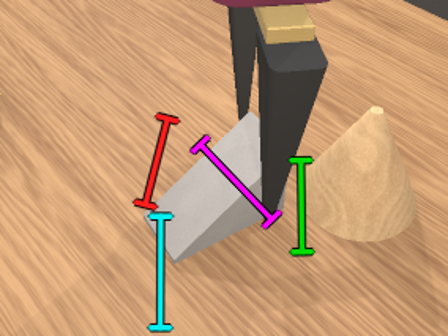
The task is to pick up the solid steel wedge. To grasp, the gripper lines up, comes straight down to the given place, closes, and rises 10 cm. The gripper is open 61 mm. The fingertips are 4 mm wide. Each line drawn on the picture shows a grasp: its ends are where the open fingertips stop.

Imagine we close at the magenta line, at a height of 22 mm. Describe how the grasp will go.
It's held firmly, and lifts cleanly.
